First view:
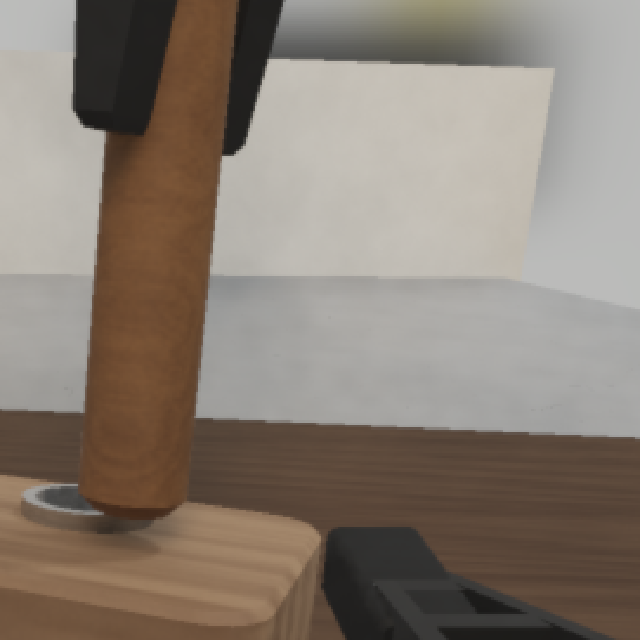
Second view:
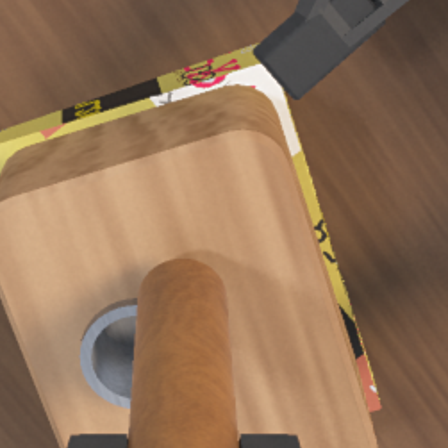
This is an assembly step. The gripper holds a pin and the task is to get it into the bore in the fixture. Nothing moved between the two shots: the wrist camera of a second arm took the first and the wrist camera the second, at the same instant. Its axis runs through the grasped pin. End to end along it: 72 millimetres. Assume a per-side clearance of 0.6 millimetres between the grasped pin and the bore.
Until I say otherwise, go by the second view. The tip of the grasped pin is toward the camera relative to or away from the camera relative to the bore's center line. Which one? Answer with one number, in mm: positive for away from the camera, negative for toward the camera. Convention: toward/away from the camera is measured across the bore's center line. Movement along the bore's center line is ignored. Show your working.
The second view: leading end at (182, 294), bore at (137, 358)
The first view: leading end at (130, 509), bore at (88, 498)
Let g be the gap along the axis, d the offset away from the second view's camera, and s the offset to the right in the second view
s ≈ 6.6 mm
In the second view it looks -10.2 mm out along the axis: 0.48 g + 0.88 d - 0.03 s = -10.2
In the first view it looks -1.0 mm out along the axis: 0.97 g + 0.14 d - 0.17 s = -1.0
Solving: g = 1.9 mm, d = -12.4 mm
Final answer: -12.4
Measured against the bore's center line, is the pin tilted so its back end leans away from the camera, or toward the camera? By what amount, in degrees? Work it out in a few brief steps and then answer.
Leading end at (182, 294)
30 mm back along its center line: (183, 390)
If it were straight, that would be at (182, 393)
The difference has a component of 2.8 px toward the camera
At about 6.61 px/mm, that's 2.8 / 6.61 = 0.4 mm
Its back end leans asin(0.4 / 30) = 1° that way, so its leading end points away from the camera
Final answer: 1° toward
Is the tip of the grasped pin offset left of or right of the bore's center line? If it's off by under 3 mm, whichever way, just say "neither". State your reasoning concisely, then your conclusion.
Leading end at (182, 294), bore at (137, 358)
Gap along the axis ≈ 2.0 mm
Pushed straight in, it lands at (182, 288)
Its miss has a component of 41.9 px right
Scale that way ≈ 6.31 px/mm
Offset = 41.9 / 6.31 = 6.6 mm
Final answer: right
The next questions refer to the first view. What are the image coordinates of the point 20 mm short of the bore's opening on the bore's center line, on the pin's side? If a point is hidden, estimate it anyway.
(98, 355)
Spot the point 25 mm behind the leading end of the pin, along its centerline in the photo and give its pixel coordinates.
(148, 310)
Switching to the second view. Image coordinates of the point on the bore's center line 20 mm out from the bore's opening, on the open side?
(133, 425)
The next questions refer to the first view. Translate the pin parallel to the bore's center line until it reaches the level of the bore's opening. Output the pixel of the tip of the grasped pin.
(129, 524)
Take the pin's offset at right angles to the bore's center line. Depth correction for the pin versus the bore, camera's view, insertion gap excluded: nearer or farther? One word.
farther
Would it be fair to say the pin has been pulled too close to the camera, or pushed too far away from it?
pulled
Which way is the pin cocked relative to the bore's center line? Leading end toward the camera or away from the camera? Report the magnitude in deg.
1° away
